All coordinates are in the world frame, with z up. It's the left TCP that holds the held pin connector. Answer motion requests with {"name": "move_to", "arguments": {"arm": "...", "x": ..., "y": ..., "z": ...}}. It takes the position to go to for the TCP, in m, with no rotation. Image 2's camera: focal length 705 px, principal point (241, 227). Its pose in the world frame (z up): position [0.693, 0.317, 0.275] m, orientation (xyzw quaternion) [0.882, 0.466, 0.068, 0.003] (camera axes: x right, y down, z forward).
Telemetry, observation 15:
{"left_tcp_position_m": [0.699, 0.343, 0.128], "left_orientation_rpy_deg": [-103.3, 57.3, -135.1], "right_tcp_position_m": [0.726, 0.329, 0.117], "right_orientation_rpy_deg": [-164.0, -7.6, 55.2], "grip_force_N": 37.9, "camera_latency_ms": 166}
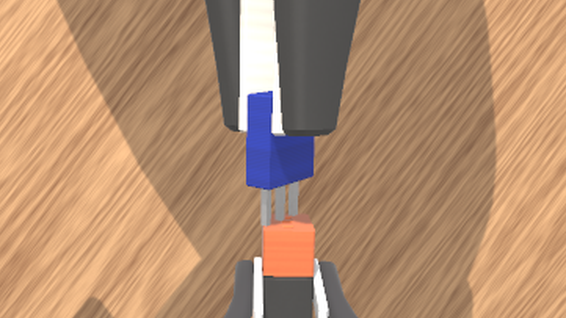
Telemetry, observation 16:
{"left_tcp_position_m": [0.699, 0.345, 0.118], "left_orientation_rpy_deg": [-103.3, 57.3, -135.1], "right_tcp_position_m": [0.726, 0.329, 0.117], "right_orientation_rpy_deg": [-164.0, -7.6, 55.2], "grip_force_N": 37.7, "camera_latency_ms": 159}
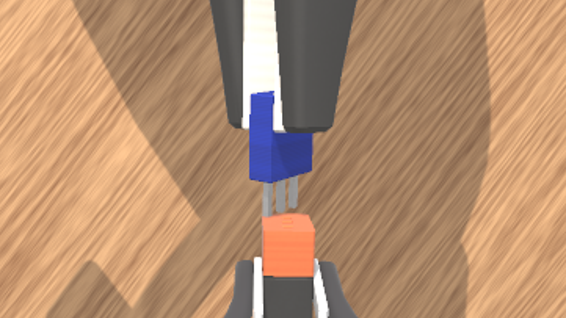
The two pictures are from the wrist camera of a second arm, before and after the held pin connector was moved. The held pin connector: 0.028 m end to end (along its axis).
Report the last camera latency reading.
159 ms

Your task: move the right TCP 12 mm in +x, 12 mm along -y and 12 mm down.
{"name": "move_to", "arguments": {"arm": "right", "x": 0.738, "y": 0.317, "z": 0.105}}
